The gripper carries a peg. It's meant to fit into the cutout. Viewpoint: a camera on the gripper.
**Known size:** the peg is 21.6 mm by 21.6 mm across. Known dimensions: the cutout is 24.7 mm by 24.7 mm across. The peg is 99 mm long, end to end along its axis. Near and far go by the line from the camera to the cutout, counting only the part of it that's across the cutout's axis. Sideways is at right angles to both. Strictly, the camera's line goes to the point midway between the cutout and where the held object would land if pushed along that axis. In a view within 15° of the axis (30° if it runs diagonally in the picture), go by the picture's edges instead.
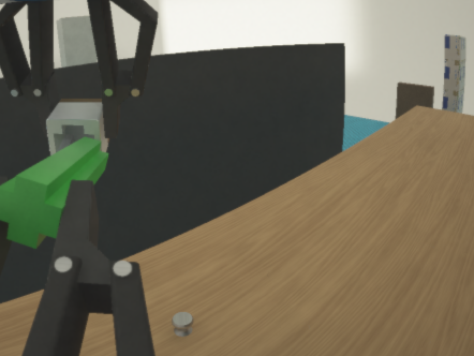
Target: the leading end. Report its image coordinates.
(88, 156)

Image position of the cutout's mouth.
(74, 143)

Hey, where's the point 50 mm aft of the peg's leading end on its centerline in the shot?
(66, 176)

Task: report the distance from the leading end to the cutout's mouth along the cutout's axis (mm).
5.7 mm

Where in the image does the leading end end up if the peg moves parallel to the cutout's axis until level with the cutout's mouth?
(90, 151)

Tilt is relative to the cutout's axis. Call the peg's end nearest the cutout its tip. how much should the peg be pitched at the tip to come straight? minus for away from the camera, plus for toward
+19°

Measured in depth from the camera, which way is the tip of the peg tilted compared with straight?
Away from the camera

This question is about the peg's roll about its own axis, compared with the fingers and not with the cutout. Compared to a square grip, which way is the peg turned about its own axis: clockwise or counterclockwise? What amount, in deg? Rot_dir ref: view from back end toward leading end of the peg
Clockwise, 14°

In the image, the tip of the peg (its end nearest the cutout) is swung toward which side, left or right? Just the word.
right

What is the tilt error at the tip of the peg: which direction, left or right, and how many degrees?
Right, 8°

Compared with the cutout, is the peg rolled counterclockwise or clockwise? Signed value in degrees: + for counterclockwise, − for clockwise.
-14

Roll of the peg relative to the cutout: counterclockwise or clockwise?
Clockwise

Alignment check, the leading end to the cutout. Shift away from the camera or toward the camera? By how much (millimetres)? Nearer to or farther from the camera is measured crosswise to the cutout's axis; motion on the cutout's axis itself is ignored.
Toward, 0.9 mm
